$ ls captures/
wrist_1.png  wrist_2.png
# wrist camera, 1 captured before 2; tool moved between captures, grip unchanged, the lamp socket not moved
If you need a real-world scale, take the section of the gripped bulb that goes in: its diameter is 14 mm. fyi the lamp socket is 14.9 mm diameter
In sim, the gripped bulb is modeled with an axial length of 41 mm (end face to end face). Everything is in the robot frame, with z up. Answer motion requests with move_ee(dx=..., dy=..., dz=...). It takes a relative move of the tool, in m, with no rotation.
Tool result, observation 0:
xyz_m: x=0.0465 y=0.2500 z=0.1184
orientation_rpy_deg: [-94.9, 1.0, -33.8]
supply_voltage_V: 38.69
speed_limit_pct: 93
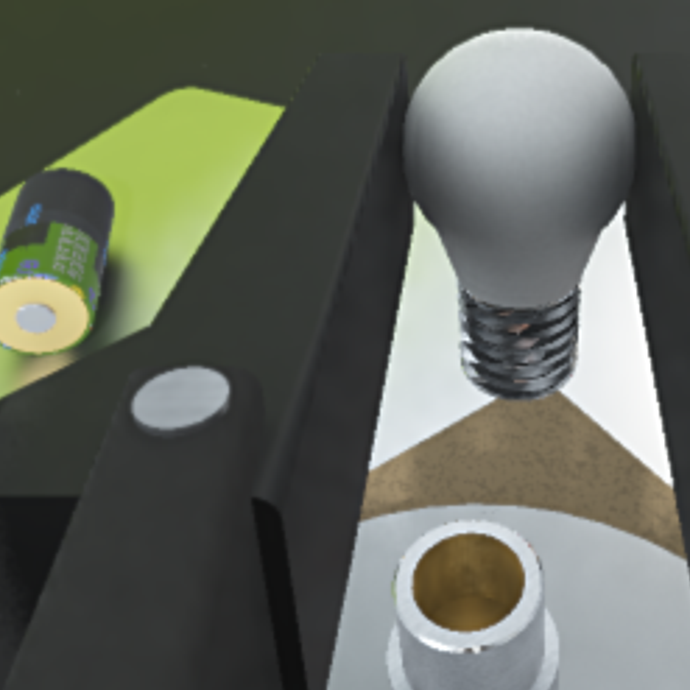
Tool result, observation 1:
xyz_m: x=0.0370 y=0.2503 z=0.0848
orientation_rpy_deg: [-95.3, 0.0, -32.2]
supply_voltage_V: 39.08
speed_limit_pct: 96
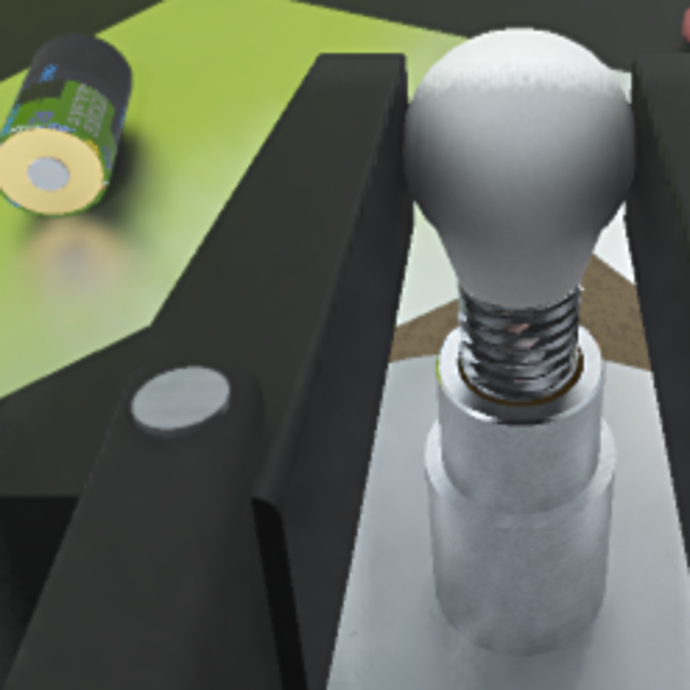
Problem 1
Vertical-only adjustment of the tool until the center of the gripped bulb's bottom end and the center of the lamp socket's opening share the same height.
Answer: move_ee(dx=0.0000, dy=0.0000, dz=-0.0002)

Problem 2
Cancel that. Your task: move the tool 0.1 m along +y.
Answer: move_ee(dx=0.0000, dy=0.1000, dz=0.0000)

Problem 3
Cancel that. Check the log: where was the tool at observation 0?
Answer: x=0.0465 y=0.2500 z=0.1184
